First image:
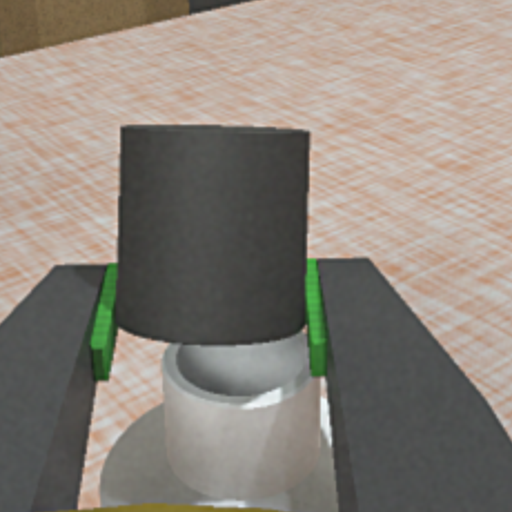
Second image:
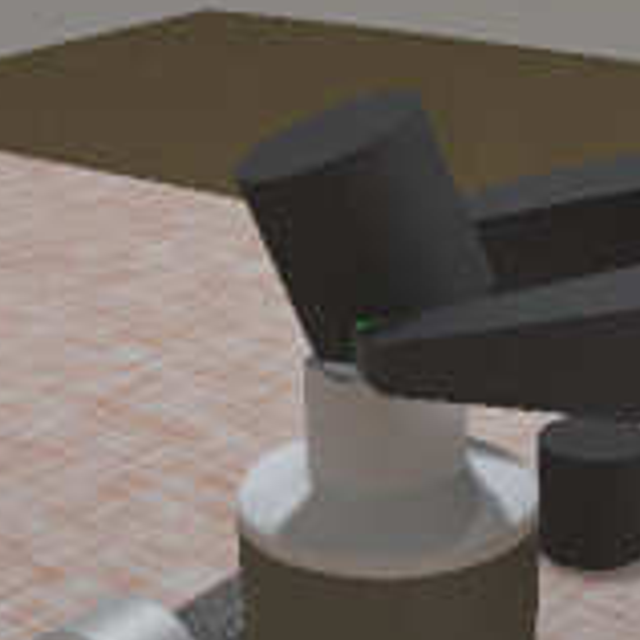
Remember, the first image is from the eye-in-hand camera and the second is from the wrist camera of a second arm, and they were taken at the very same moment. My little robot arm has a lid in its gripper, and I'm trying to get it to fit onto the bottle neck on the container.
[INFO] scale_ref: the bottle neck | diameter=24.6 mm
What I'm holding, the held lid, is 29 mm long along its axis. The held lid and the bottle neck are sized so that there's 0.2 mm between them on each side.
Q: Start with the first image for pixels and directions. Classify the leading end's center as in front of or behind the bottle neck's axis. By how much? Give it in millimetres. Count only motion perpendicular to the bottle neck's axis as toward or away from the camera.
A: 1.7 mm in front
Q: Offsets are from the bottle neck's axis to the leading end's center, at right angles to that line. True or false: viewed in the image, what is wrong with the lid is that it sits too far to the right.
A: False
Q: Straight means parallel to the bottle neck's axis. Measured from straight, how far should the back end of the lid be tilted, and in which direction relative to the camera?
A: 20°, toward the camera
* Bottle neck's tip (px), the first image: (240, 355)
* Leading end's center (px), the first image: (210, 323)
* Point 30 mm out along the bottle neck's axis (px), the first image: (235, 180)
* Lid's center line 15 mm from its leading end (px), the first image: (213, 223)
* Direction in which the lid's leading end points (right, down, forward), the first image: [-0.03, 1.00, 0.00]
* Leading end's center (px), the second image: (403, 315)
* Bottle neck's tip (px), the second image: (384, 353)
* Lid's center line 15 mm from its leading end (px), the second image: (364, 224)
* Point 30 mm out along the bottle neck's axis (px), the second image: (379, 157)
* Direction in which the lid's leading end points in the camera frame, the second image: [0.39, 0.84, 0.39]
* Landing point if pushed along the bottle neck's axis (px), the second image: (404, 361)
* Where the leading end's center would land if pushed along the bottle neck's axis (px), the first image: (212, 363)
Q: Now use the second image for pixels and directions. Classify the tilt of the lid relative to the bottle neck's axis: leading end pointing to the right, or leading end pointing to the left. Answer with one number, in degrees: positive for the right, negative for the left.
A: 20
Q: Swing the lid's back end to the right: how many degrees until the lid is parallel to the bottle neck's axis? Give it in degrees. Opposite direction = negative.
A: 20
